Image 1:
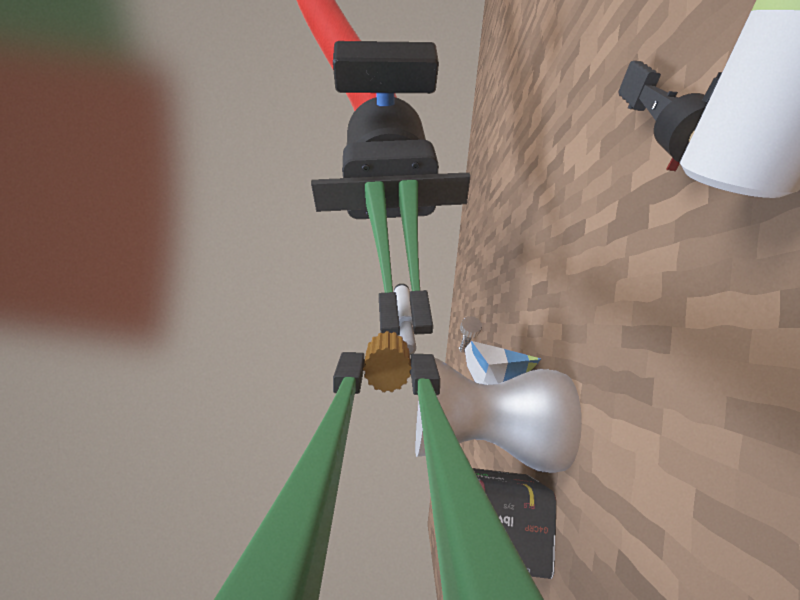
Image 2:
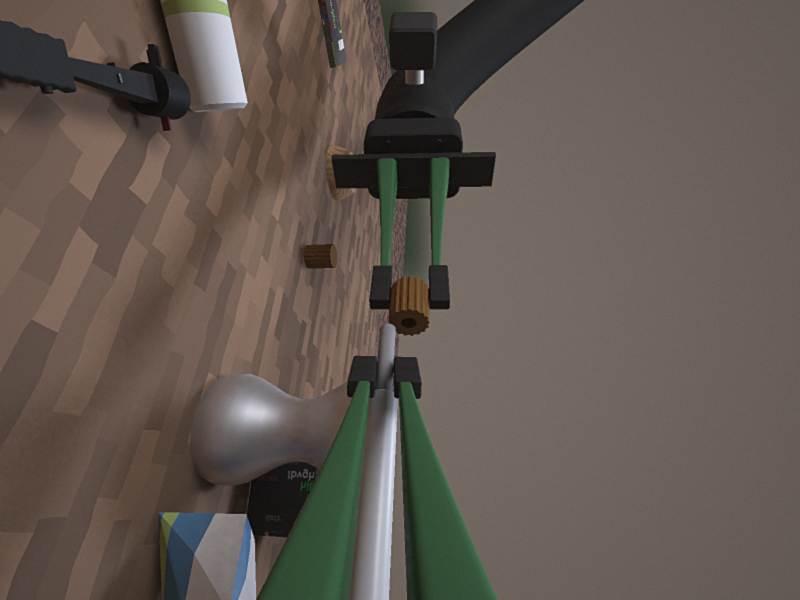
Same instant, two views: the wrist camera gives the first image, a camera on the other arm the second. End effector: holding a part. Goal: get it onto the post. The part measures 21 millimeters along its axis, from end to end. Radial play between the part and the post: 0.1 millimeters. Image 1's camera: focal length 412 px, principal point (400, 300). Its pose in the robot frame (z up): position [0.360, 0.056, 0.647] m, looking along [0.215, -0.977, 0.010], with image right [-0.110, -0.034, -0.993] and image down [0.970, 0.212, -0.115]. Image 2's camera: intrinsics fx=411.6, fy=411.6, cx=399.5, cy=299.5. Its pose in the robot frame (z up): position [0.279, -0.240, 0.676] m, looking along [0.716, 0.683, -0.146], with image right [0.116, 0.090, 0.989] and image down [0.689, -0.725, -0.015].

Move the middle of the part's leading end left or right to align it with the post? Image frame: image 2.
Left
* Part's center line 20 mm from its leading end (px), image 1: (387, 369)
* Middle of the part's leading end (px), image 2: (408, 322)
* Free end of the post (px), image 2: (388, 326)
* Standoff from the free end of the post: 2.6 mm
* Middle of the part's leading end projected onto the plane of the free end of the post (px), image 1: (387, 349)
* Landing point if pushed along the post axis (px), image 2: (408, 327)
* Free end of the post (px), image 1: (408, 348)
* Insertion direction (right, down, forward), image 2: [-0.04, 0.72, -0.69]
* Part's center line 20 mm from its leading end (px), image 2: (409, 292)
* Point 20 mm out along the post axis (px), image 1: (410, 365)
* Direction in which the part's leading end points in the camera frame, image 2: [-0.04, 0.72, -0.69]
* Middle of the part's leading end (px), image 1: (387, 351)
